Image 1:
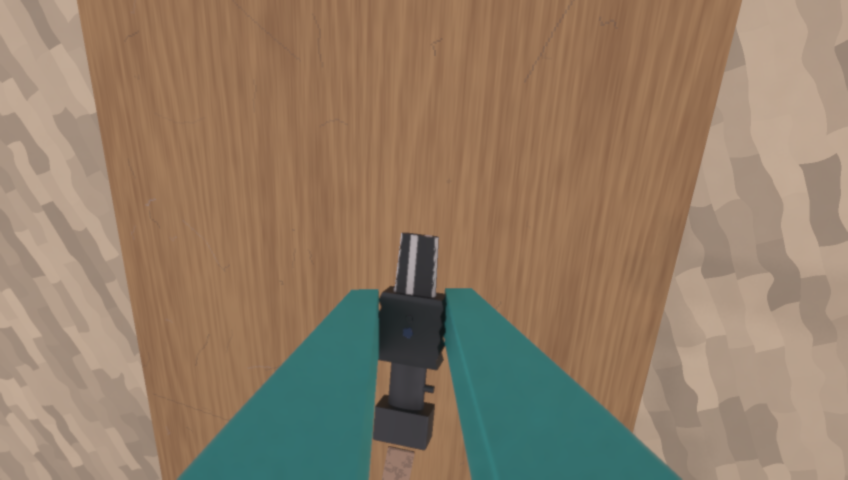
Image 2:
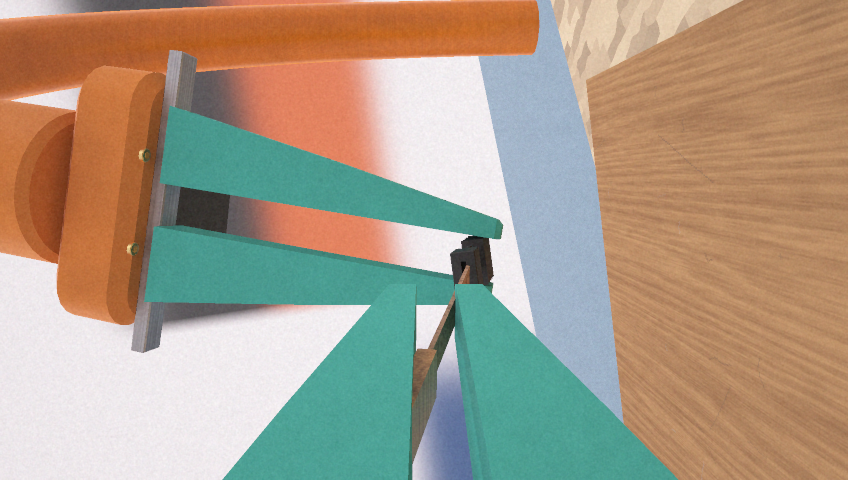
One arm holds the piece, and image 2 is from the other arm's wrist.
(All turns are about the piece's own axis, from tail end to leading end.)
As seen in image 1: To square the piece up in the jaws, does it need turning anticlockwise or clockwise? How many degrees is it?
16° anticlockwise

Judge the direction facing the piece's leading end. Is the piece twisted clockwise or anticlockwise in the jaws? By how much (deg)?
16° anticlockwise

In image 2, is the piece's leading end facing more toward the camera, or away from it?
Toward

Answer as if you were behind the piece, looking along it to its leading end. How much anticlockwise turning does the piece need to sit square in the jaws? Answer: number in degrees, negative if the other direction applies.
16

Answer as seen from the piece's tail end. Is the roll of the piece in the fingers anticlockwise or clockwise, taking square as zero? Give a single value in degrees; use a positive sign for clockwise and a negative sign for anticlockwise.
16
